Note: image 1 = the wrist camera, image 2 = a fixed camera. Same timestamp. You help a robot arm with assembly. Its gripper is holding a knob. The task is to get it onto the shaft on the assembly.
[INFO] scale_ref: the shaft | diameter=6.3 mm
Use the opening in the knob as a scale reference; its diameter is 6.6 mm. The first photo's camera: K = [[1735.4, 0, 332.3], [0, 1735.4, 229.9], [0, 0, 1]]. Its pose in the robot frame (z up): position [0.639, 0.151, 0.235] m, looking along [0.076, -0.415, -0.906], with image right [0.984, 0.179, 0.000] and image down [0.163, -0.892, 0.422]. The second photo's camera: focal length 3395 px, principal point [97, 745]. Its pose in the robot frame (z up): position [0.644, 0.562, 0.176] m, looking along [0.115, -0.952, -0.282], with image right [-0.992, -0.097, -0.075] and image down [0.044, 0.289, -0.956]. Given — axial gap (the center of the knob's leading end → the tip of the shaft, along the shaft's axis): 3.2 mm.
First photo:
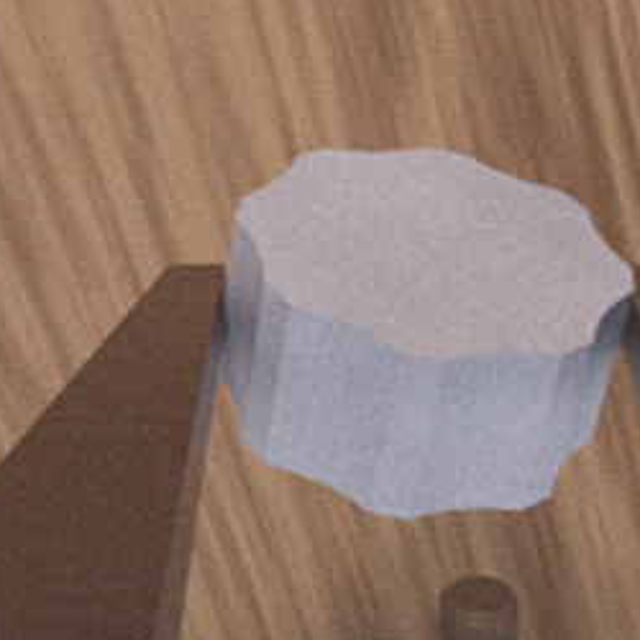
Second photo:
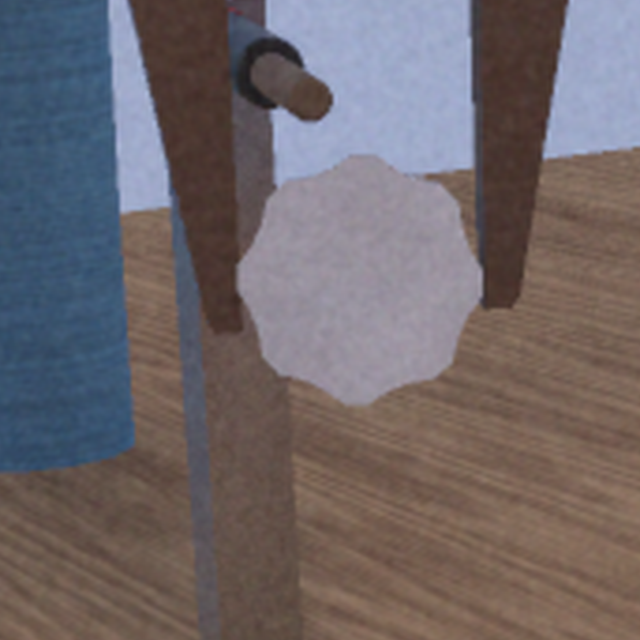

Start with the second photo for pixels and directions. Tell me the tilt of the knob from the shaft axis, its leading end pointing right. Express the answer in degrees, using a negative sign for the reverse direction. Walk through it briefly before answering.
Leading end at [359, 275]
10 mm back along its center line: [359, 278]
If it were straight, that would be at [370, 285]
The difference has a component of 10.9 px left
At about 7.04 px/mm, that's 10.9 / 7.04 = 1.5 mm
Its back end leans asin(1.5 / 10) = 9° that way, so its leading end points right
Answer: 9

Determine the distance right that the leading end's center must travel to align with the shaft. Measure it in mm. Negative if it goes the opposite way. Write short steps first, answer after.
Leading end at [359, 275], shaft at [311, 101]
Gap along the axis ≈ 3.2 mm
Pushed straight on, it lands at [356, 271]
Its miss has a component of 48.0 px right
Scale that way ≈ 6.92 px/mm
Offset = 48.0 / 6.92 = 6.9 mm
Answer: -6.9

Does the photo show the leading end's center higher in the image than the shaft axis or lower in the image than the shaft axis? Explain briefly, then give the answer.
Leading end at [359, 275], shaft at [311, 101]
Gap along the axis ≈ 3.2 mm
Pushed straight on, it lands at [356, 271]
Its miss has a component of 171.4 px toward the bottom of the picture
Scale that way ≈ 7.06 px/mm
Offset = 171.4 / 7.06 = 24.3 mm
Answer: lower

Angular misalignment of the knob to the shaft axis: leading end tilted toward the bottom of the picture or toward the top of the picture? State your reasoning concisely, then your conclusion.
Leading end at [359, 275]
10 mm back along its center line: [359, 278]
If it were straight, that would be at [370, 285]
The difference has a component of 6.9 px toward the top of the picture
At about 7.14 px/mm, that's 6.9 / 7.14 = 1.0 mm
Its back end leans asin(1.0 / 10) = 6° that way, so its leading end points toward the bottom of the picture
Answer: down
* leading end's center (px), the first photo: [403, 395]
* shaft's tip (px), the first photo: [479, 593]
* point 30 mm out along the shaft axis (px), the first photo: [495, 244]
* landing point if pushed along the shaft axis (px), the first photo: [402, 426]

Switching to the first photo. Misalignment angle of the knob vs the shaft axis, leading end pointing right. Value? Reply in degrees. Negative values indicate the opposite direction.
-9

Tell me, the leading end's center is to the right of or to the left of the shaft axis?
left

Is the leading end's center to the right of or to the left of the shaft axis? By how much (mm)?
left, 6.8 mm

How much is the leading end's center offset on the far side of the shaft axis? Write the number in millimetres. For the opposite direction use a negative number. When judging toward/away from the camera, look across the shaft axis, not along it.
24.3

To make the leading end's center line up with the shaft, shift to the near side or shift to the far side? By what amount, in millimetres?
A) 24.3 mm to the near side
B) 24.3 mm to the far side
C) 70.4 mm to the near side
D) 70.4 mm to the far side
A
